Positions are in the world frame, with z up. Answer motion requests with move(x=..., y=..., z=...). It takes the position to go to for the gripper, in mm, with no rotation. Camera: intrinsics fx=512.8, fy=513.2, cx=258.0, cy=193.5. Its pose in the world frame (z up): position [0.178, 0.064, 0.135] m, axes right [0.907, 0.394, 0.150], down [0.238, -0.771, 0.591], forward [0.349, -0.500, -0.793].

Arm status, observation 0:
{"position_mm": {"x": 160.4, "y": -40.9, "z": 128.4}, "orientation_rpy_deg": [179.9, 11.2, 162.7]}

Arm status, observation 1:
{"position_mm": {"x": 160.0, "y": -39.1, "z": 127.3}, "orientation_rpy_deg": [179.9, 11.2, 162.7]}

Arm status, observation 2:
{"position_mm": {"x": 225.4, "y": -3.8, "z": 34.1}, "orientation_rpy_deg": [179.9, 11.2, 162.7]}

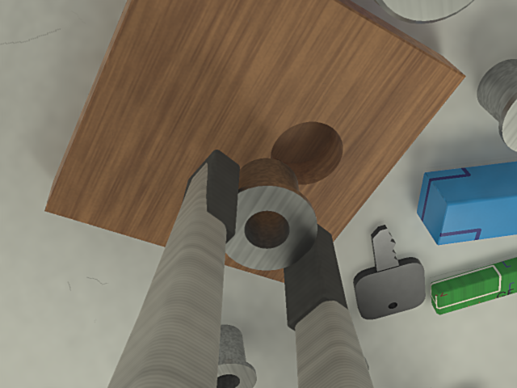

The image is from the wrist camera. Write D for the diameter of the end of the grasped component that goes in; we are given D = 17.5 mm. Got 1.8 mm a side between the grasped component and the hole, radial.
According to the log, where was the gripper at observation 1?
{"x": 160.0, "y": -39.1, "z": 127.3}

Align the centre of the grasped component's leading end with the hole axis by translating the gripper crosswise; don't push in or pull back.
move(x=236.7, y=4.1, z=34.1)

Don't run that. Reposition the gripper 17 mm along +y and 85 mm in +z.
move(x=225.4, y=13.2, z=119.1)
